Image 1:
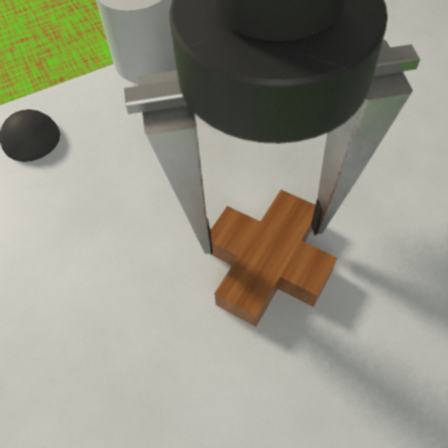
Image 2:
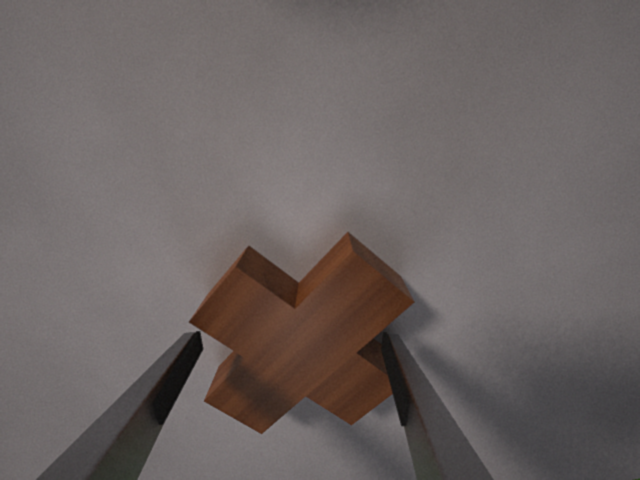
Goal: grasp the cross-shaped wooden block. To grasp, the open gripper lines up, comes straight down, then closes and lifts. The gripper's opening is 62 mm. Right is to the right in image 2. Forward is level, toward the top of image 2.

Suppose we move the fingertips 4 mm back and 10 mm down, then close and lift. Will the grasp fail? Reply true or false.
false
